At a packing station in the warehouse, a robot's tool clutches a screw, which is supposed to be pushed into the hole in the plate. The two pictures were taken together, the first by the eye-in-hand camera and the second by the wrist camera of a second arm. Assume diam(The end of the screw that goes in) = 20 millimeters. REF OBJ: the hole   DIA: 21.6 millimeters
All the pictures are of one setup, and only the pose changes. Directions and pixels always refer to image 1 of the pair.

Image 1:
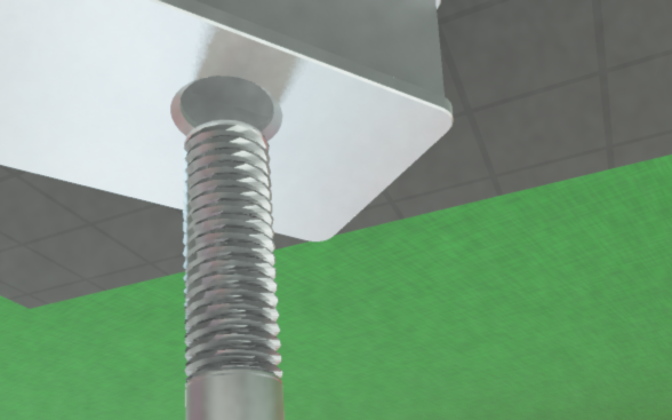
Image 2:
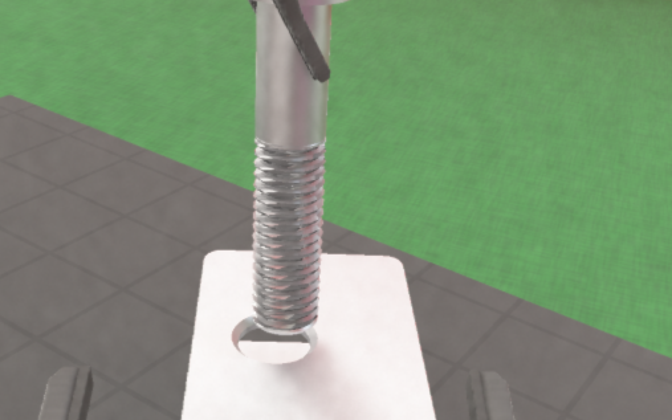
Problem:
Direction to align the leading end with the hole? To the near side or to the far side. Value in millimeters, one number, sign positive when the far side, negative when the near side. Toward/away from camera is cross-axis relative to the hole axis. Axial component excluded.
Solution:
-3.0
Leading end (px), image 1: [226, 145]
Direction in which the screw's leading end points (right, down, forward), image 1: [-0.07, -0.94, 0.34]
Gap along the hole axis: 5.8 mm

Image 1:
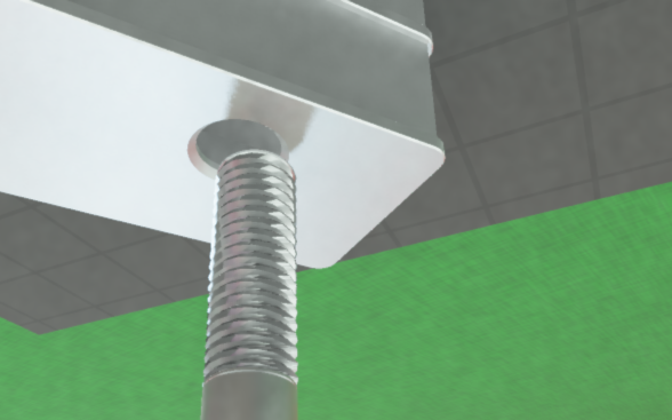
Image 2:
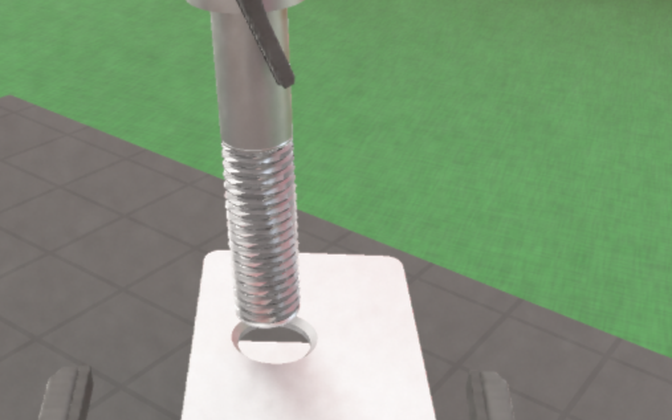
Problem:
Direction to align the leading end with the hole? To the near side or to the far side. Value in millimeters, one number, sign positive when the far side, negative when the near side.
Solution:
0.8
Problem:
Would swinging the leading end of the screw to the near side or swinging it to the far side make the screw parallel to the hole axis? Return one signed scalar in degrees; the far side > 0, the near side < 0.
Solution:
-6
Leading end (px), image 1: [256, 176]
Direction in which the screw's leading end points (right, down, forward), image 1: [-0.01, -0.88, 0.48]
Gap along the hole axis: 6.9 mm

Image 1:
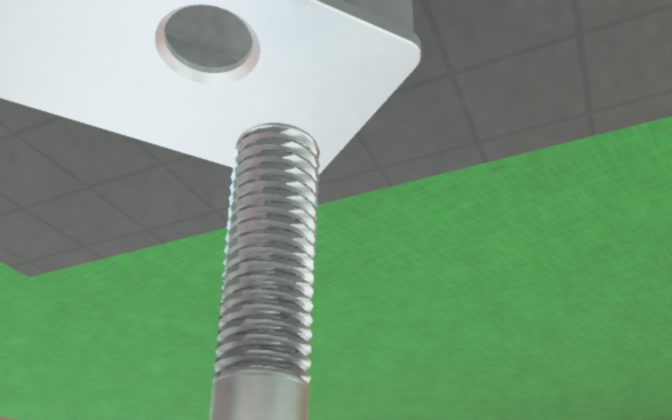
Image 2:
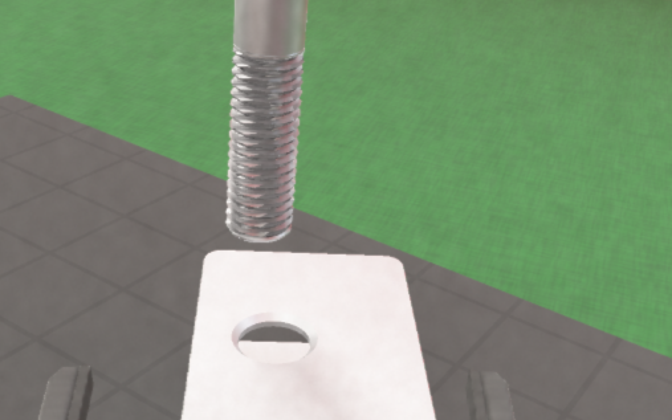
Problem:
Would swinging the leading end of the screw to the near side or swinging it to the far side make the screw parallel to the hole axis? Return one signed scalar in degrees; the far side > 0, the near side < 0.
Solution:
0
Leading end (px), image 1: [277, 148]
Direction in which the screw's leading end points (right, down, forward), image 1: [0.04, -0.93, 0.35]
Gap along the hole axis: 27.7 mm

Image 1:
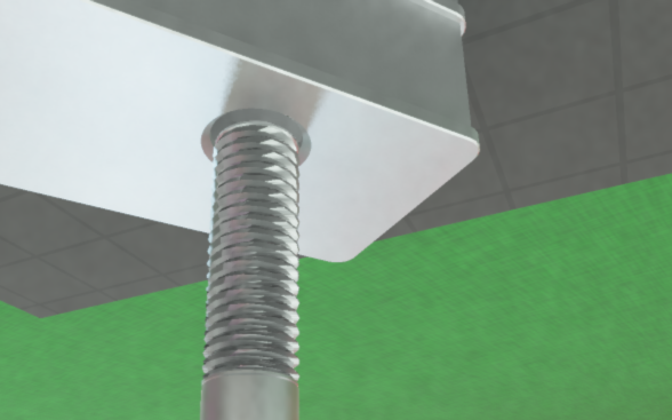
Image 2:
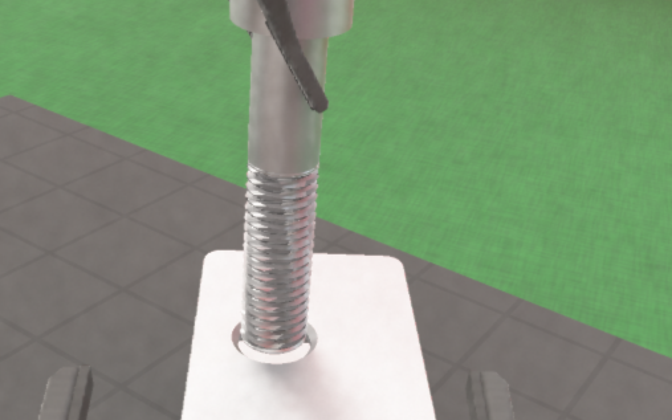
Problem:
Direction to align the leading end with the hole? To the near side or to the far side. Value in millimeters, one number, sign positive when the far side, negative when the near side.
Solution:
0.3
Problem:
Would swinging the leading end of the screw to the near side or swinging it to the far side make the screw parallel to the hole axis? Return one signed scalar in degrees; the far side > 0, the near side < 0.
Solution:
0
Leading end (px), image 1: [256, 146]
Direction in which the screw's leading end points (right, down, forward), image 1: [0.00, -0.94, 0.35]
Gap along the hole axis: 0.4 mm

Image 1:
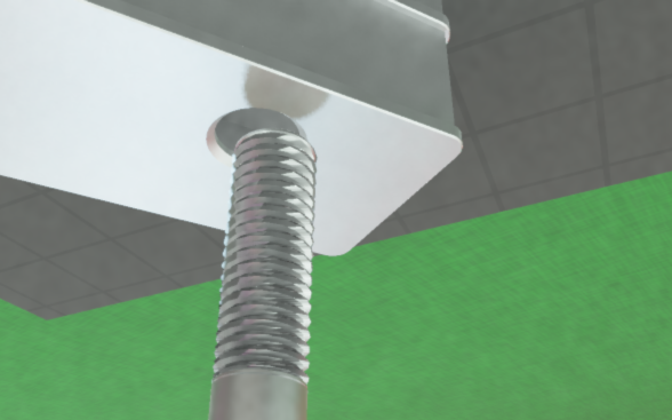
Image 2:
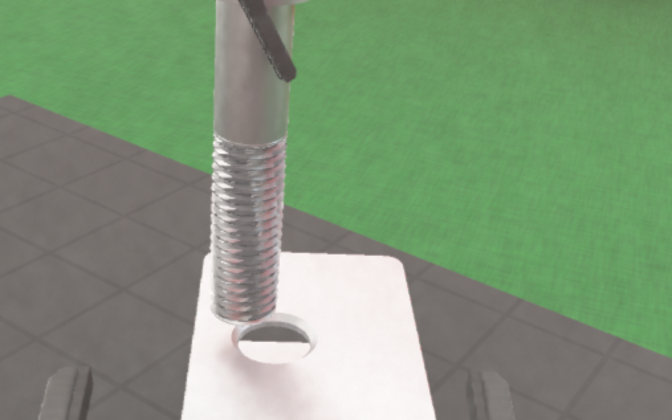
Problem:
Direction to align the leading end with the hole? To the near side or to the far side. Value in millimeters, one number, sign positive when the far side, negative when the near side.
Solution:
8.6
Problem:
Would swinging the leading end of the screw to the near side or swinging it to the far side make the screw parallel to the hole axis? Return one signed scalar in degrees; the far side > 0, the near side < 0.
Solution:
-1
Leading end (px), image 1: [275, 154]
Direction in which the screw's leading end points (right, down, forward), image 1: [0.04, -0.92, 0.38]
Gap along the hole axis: 9.7 mm

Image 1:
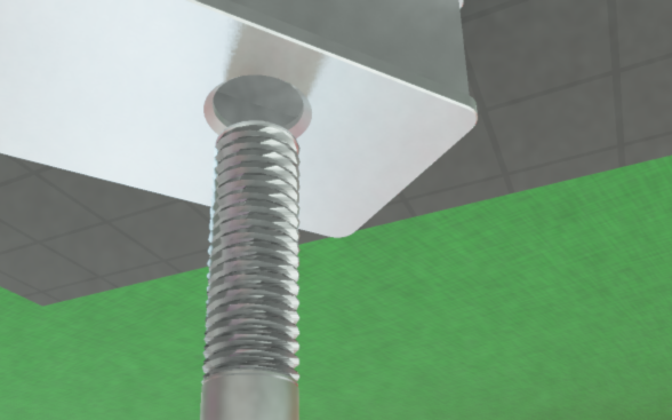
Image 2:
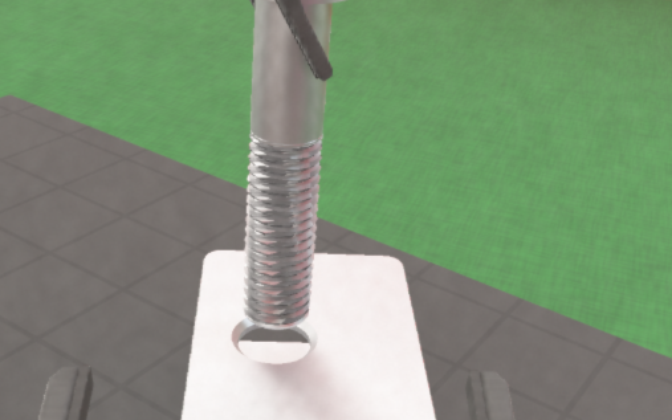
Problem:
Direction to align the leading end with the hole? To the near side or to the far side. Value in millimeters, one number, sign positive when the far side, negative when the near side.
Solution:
0.0
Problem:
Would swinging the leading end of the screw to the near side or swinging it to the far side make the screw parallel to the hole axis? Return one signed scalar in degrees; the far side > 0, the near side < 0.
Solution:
0
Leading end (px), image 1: [257, 146]
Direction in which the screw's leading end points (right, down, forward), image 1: [0.00, -0.94, 0.35]
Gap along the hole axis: 9.0 mm
